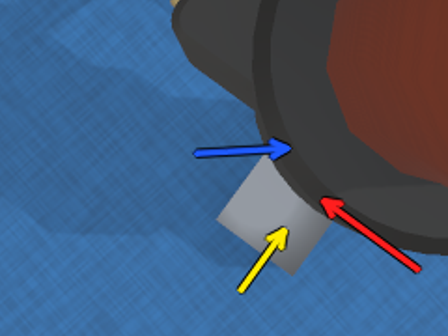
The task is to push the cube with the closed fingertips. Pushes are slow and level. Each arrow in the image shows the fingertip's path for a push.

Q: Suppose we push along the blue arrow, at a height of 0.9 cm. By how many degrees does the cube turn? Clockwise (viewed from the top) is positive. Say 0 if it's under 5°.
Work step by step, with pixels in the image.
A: The push goes from (196, 153) to (287, 148).
In the image, it goes mostly right.
The center of mass is at (280, 208).
The push's line passes above the center of mass.
Pushing right, above the center of mass, turns it clockwise.
Answer: 34
